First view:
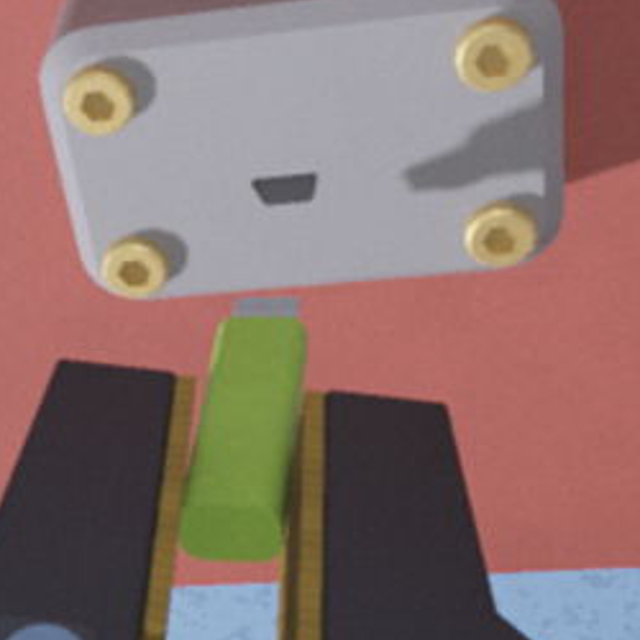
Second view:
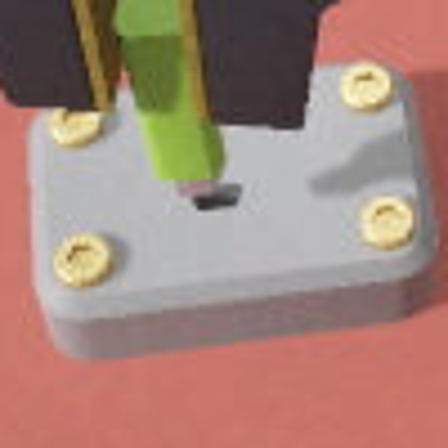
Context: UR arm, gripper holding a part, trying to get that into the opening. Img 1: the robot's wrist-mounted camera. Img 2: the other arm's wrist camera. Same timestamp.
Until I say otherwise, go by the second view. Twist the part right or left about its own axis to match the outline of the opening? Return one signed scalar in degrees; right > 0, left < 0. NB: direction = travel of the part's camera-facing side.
4
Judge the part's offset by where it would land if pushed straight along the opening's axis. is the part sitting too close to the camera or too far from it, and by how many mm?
too close to the camera, 4.6 mm
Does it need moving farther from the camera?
Yes.
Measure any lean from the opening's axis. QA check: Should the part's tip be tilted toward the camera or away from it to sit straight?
The tip should be tilted 4° away from the camera.
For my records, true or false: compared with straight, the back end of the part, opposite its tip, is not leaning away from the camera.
False
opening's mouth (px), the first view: [286, 189]
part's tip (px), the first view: [268, 308]
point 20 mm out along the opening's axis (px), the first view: [279, 330]
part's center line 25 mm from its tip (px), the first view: [234, 502]
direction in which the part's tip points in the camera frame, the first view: [0.19, -0.58, 0.79]
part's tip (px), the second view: [196, 186]
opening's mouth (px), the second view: [216, 197]
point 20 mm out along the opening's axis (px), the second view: [202, 97]
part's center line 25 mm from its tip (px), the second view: [159, 35]
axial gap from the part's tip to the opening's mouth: 10.8 mm
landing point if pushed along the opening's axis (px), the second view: [204, 237]
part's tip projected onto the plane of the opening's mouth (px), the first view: [273, 236]
